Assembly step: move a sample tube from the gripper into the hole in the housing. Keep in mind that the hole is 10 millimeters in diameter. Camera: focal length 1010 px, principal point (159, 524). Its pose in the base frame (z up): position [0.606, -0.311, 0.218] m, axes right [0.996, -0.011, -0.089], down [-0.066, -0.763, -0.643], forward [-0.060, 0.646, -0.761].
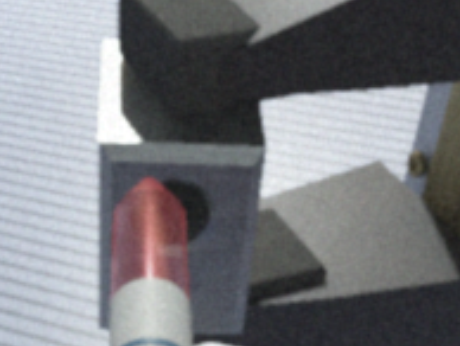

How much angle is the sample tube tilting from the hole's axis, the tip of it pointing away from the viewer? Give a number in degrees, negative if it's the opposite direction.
0.0
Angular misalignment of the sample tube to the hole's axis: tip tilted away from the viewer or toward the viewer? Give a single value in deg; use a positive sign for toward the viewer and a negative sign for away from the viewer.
0.0
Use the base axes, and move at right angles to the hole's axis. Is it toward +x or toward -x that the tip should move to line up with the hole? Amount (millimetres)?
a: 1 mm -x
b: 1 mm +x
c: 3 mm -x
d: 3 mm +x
d
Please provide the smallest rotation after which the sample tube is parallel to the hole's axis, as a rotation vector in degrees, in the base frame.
[0, 0, 0]
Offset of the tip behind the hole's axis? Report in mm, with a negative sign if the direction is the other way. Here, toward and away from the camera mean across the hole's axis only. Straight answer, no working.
-10
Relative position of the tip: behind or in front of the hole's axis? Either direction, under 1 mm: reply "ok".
in front
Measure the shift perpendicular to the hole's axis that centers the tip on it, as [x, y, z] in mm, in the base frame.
[2.6, 0.0, -10.0]
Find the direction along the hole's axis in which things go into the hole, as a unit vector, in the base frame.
[0.00, 1.00, 0.00]
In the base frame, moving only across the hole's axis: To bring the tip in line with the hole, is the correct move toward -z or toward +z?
-z
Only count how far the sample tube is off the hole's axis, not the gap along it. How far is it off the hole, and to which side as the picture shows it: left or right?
3 mm to the left
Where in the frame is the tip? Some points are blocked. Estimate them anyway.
(149, 185)
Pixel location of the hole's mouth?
(174, 218)
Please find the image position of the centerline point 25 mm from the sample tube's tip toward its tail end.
(150, 310)
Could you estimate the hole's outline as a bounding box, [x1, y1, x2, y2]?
[138, 186, 210, 249]
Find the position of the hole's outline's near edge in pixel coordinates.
(174, 186)
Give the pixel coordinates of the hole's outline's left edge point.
(138, 219)
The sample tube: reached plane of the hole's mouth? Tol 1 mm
no
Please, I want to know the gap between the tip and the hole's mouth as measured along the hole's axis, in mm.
8 mm
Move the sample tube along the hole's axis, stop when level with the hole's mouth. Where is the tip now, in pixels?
(148, 153)
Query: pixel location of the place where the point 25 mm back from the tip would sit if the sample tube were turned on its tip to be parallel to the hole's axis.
(150, 310)
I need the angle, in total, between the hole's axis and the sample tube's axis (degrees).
0.0°
